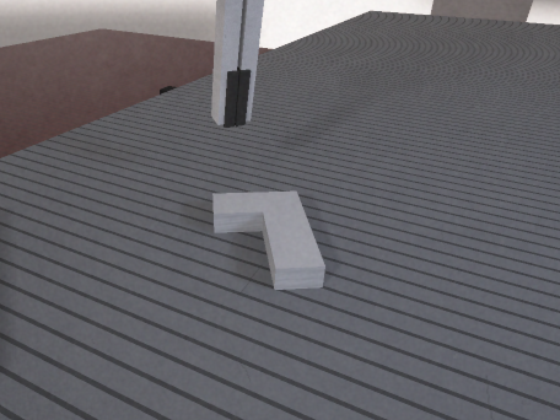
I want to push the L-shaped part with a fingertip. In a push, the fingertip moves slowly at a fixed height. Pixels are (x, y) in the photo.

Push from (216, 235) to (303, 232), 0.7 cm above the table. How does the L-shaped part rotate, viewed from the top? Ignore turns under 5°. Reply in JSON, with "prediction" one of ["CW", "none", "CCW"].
{"prediction": "CCW"}
